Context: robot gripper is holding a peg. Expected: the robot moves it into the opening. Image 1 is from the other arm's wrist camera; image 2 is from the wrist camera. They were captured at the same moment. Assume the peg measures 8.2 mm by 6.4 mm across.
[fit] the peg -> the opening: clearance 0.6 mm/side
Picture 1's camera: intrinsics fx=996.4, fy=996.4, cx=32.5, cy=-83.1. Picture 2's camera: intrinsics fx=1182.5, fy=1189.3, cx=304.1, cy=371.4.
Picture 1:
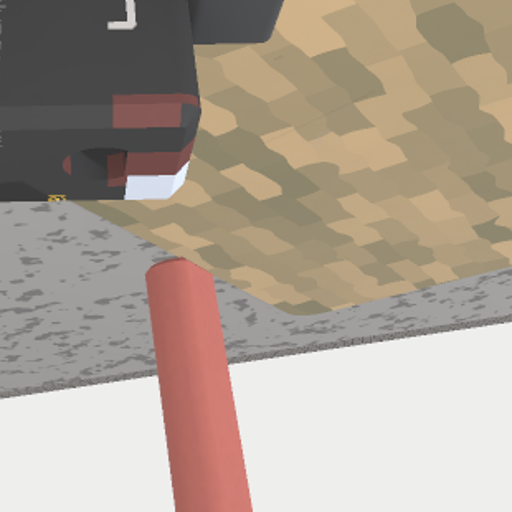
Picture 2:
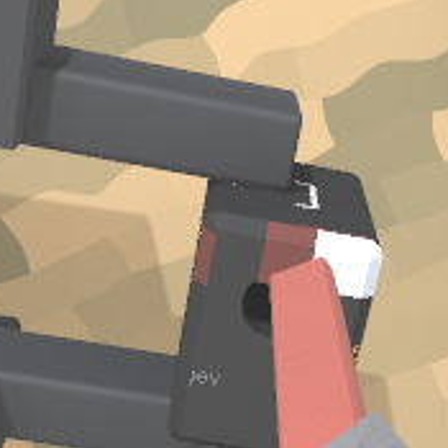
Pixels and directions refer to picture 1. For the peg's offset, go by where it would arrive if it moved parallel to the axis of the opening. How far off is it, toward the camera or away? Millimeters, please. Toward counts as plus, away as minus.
-2 mm

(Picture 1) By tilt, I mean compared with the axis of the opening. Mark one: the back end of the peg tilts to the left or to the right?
right

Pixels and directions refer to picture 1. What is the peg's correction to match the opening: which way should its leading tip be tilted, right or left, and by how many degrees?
Right, 3 degrees

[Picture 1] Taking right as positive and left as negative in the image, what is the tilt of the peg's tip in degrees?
-3°

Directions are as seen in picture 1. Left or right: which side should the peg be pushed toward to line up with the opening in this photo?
left

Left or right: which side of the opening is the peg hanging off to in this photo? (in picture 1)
right

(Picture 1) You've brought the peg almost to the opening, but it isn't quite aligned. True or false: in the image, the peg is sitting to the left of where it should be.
False
